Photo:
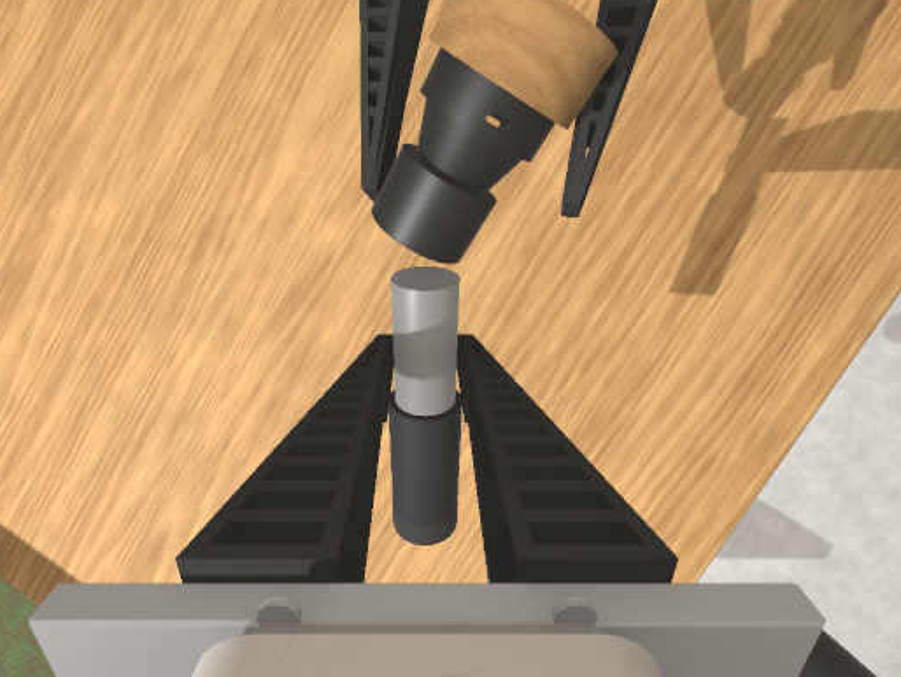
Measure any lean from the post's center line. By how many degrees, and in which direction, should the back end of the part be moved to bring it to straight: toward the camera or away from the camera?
4°, away from the camera
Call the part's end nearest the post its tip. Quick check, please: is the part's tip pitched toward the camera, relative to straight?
No
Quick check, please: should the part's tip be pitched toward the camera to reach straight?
Yes
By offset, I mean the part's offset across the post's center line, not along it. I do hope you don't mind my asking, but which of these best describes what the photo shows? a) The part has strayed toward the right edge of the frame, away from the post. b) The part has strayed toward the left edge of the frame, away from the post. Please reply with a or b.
b
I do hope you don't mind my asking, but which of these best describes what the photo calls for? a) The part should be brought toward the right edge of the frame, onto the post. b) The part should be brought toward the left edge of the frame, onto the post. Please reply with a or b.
a
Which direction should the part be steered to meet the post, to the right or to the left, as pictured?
It should be steered to the right.
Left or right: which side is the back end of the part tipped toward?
Right
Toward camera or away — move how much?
17.1 mm toward the camera.
